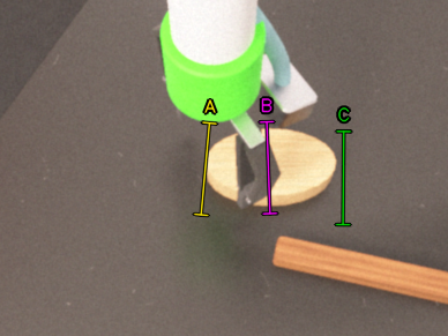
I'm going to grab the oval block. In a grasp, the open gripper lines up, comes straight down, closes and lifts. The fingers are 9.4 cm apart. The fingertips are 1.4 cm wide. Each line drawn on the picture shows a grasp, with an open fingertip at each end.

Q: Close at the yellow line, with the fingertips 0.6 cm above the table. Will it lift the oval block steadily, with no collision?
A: No
